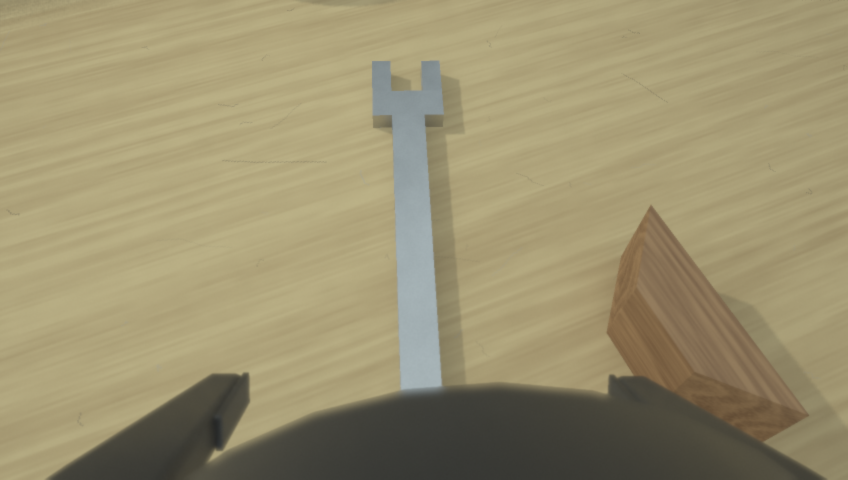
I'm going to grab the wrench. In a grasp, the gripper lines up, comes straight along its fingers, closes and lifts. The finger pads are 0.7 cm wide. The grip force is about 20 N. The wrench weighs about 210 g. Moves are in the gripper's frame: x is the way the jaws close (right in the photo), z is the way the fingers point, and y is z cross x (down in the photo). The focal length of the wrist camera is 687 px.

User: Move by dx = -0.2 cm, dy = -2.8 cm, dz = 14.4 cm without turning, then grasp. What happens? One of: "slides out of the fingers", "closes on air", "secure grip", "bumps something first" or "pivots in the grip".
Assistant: slides out of the fingers

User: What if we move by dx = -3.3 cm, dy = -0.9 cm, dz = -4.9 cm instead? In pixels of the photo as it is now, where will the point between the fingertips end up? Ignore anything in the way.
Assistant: (222, 450)

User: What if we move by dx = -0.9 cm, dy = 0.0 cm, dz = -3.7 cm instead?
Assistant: (384, 468)
